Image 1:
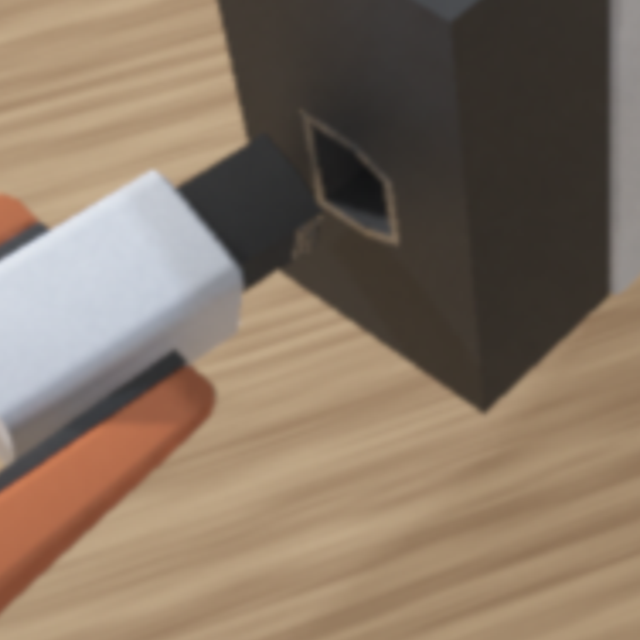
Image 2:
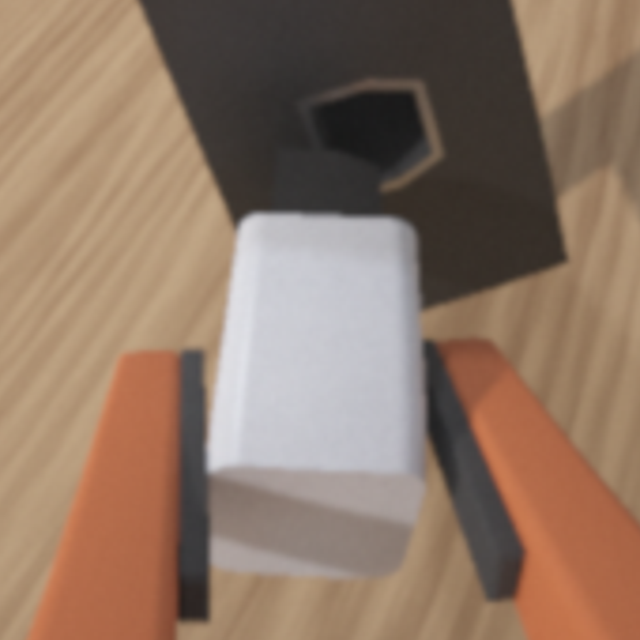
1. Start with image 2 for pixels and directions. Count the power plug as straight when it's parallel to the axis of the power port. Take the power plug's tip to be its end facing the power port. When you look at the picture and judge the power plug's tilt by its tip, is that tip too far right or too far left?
The tip is too far right.
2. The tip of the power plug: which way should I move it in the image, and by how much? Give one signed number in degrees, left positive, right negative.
8°
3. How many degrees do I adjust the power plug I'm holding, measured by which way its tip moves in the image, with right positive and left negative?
-8°
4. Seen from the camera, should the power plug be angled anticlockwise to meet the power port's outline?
Yes
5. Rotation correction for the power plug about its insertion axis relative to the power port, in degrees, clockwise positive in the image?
-19
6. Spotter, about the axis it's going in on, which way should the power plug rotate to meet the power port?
Counterclockwise
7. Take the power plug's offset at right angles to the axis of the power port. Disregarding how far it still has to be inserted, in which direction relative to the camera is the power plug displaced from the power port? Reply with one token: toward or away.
away
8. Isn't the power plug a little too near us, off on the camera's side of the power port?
No
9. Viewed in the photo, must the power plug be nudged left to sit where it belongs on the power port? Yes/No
No
